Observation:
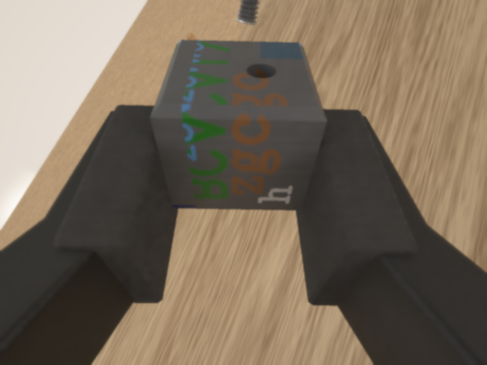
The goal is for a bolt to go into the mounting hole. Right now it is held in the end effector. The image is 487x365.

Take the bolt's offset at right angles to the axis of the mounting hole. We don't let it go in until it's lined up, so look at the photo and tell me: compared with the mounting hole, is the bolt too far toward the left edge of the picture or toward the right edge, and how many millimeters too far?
Toward the left edge, 3 mm
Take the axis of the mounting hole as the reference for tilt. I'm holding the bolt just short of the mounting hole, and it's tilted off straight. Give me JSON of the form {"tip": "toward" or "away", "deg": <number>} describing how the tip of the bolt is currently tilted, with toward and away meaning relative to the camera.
{"tip": "toward", "deg": 13}
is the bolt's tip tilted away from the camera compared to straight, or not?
no
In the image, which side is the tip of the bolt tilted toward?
Left
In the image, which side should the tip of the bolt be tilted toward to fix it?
Right
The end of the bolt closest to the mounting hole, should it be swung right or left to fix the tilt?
It should be swung right.
